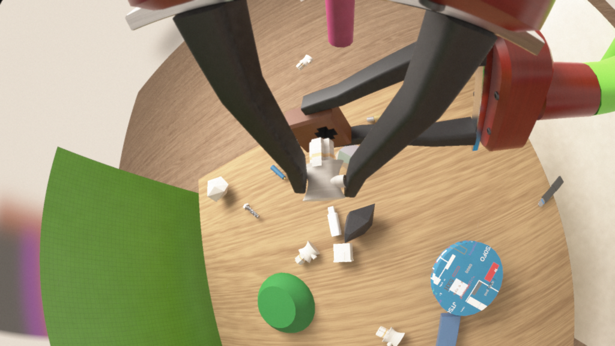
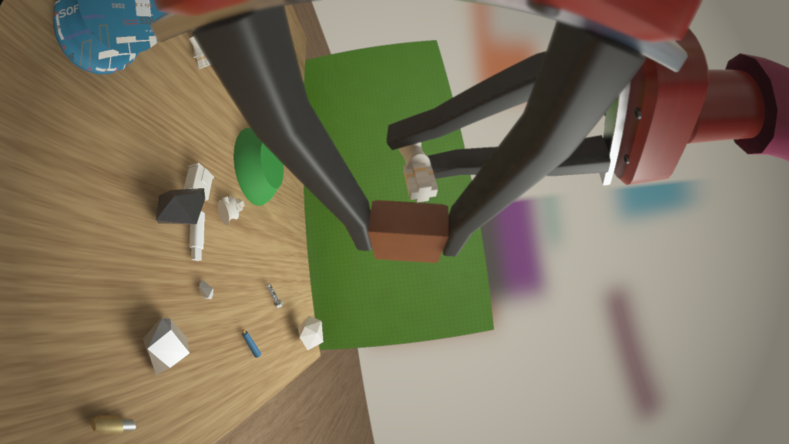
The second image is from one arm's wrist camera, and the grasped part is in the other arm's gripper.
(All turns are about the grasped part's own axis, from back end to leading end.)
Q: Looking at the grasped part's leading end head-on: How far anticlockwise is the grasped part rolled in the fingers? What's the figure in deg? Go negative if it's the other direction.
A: -28
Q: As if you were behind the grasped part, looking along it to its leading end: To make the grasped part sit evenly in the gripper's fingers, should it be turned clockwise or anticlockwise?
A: Clockwise
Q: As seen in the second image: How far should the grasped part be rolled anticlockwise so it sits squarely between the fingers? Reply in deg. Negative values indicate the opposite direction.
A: +28
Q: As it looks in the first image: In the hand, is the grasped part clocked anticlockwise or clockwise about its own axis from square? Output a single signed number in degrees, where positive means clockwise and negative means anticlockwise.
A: -28
